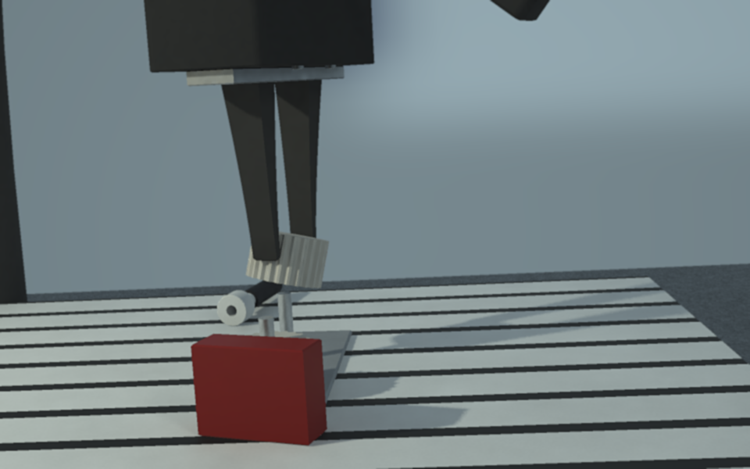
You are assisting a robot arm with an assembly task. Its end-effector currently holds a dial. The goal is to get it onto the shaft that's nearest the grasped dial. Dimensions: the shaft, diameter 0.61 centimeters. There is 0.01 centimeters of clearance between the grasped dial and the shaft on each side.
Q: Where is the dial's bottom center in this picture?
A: (283, 281)

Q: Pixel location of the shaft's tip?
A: (284, 293)

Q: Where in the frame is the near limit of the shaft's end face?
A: (284, 294)

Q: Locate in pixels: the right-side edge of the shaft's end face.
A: (291, 292)

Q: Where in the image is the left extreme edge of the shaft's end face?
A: (277, 293)

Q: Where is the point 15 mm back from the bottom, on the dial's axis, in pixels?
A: (289, 247)

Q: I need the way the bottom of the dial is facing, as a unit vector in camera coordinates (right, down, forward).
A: [-0.17, 0.98, 0.02]

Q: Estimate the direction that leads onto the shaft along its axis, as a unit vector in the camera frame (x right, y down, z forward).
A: [0.05, 0.99, 0.16]

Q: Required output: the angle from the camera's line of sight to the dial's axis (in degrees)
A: 85 deg

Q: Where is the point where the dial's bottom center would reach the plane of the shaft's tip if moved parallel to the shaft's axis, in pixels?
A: (284, 293)

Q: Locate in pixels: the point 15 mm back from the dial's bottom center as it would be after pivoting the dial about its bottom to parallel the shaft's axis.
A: (281, 247)

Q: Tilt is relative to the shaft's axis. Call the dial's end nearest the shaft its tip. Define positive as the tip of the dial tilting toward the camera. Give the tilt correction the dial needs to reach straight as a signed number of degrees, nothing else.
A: -7

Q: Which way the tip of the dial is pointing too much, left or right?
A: It points too much to the left.

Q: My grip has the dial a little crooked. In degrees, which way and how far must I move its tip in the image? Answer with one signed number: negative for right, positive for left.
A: -14°

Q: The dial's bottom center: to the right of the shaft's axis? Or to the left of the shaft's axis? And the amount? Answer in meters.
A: 0.000 m
